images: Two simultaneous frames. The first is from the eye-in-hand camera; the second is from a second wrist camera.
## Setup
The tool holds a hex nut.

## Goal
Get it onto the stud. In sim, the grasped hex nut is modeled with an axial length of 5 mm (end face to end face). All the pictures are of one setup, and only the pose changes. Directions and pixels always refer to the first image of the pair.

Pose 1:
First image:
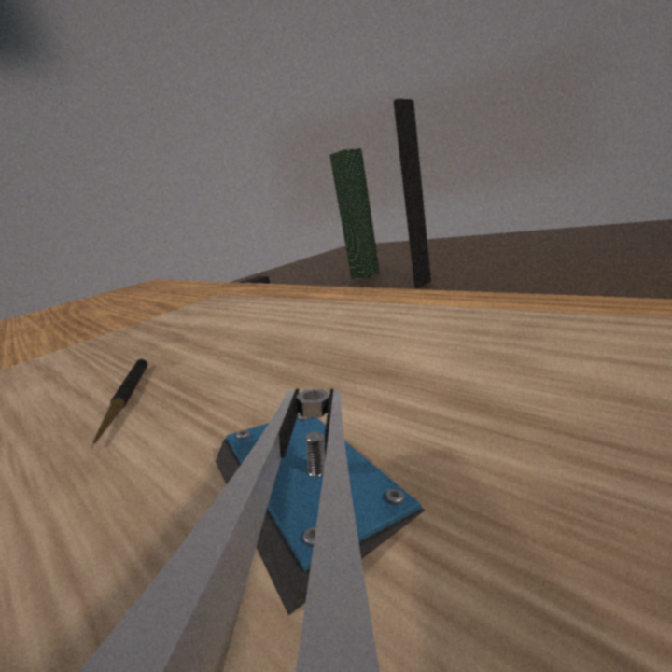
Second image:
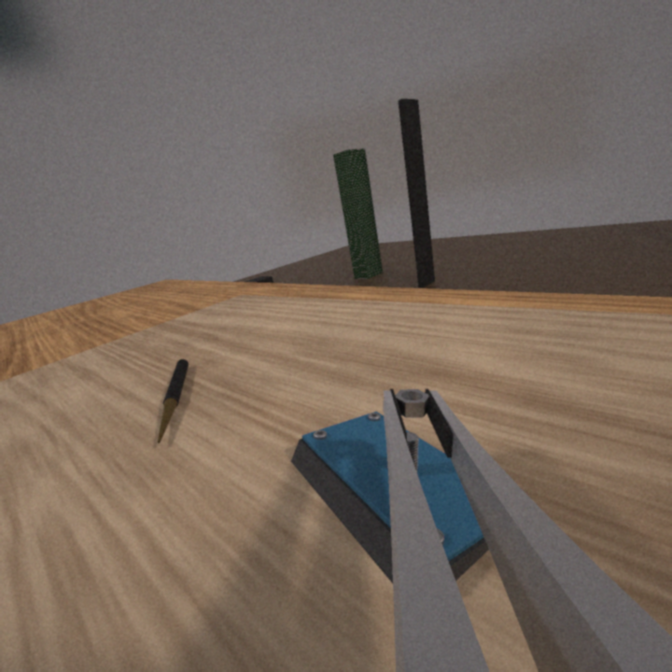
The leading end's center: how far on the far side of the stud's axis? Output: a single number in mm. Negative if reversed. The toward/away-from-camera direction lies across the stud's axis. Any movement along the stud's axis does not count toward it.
-1.2

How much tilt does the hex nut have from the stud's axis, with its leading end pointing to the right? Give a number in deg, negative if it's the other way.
1

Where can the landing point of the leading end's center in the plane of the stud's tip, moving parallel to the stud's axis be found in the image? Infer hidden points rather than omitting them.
(315, 438)

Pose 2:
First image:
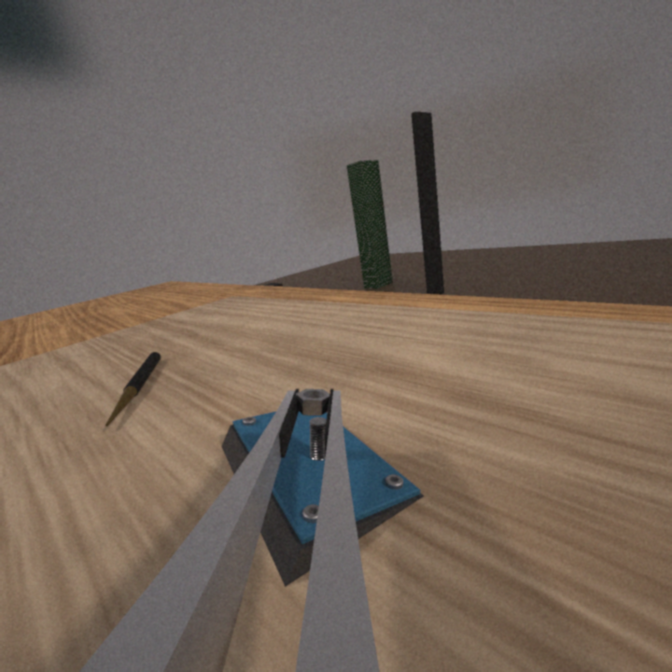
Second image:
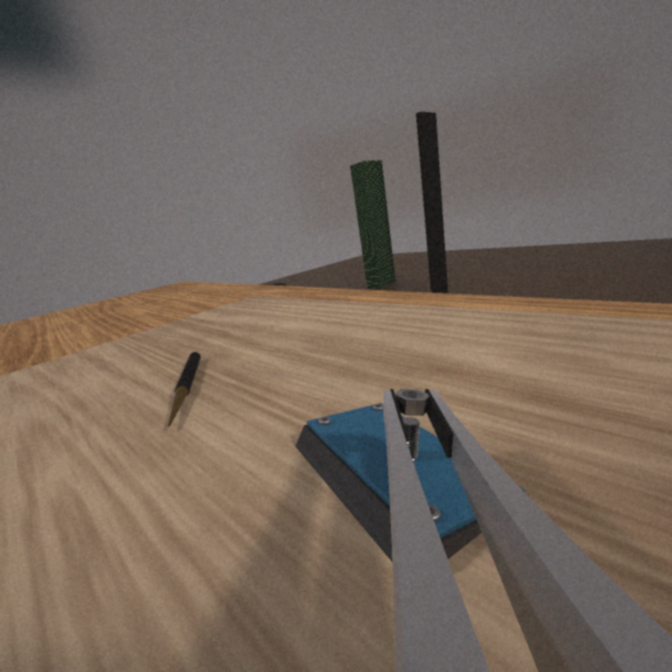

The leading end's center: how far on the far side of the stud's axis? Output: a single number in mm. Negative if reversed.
-5.0

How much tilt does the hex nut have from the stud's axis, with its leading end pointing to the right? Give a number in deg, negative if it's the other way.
-2

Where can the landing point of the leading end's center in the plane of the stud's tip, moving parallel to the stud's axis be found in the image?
(313, 428)

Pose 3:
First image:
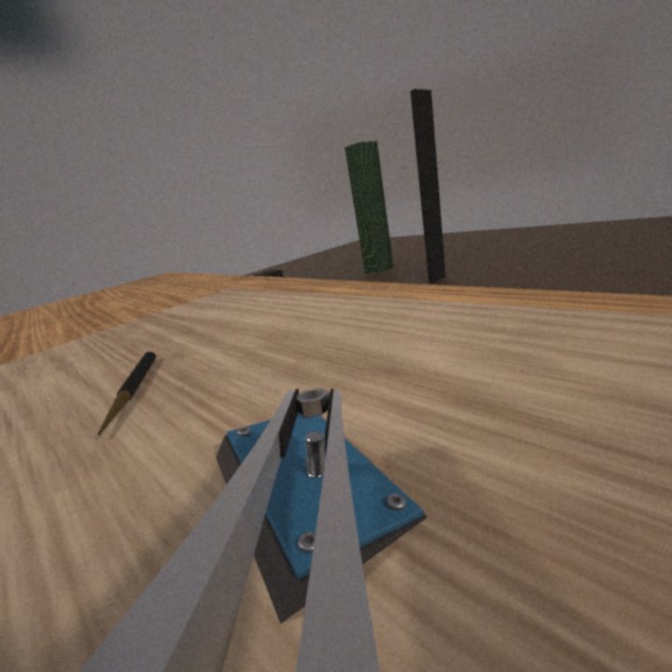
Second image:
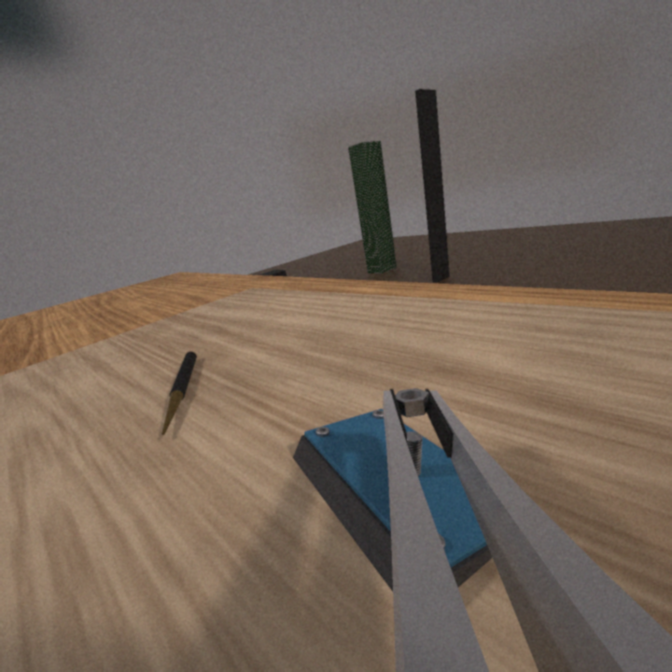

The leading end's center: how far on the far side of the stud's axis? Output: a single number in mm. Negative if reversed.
2.4

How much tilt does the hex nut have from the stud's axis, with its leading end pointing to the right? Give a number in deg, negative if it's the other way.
8

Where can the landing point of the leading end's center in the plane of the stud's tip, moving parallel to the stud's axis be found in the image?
(315, 432)

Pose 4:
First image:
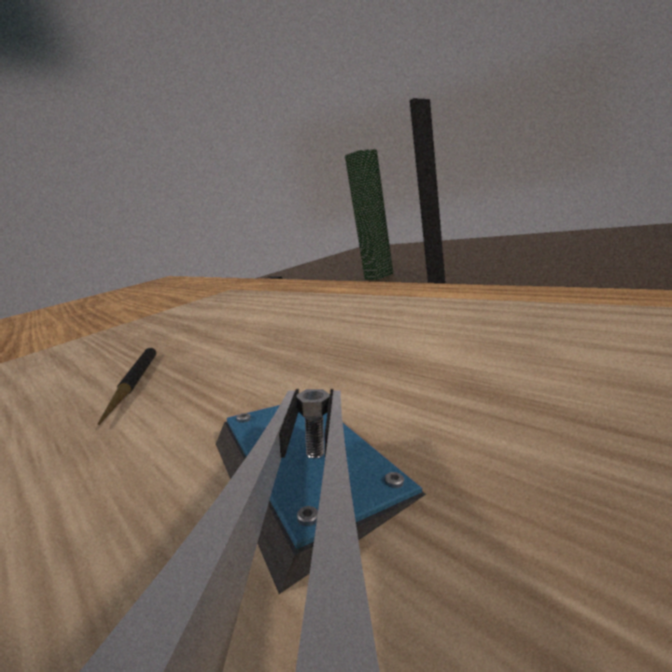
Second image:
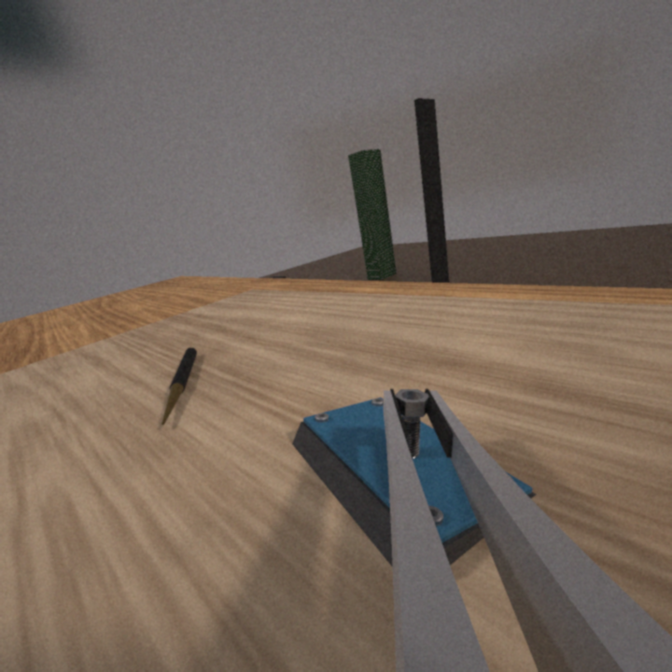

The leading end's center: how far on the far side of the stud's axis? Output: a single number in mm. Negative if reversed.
0.0

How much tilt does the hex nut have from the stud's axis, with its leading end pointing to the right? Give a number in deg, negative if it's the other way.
0

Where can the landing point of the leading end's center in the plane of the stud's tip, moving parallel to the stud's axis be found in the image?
(314, 416)

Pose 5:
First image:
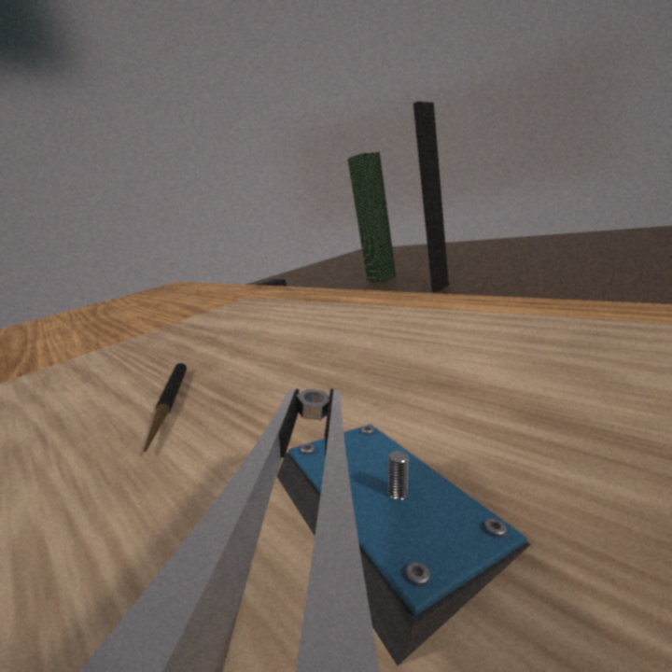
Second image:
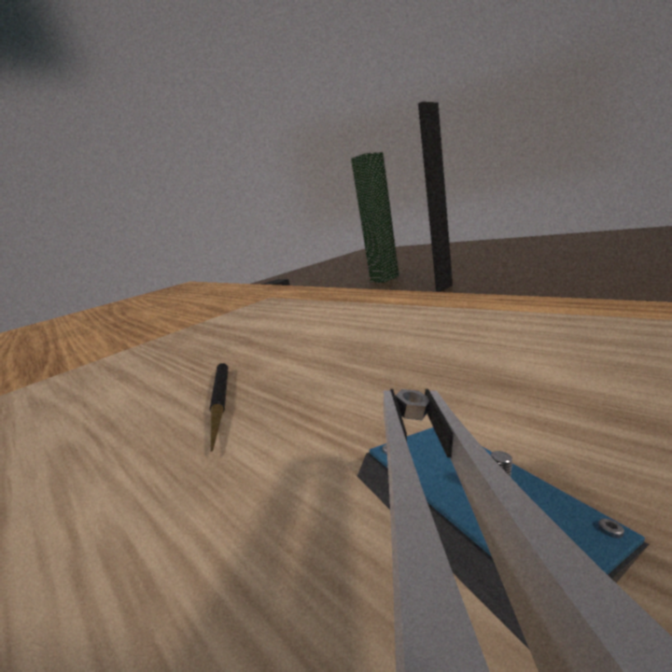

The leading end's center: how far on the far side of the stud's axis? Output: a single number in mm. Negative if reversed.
7.6

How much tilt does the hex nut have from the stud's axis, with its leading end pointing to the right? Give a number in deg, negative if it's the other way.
-8

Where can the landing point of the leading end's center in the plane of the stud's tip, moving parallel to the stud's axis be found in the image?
(313, 441)
